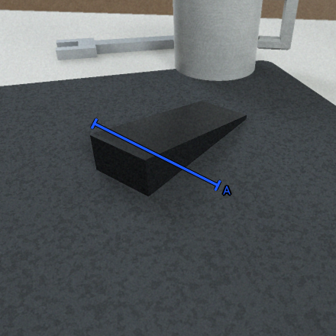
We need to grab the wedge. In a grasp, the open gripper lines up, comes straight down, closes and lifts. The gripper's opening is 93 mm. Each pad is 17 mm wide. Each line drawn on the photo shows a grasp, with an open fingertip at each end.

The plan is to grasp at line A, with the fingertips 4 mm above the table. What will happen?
It's held firmly, and lifts cleanly.
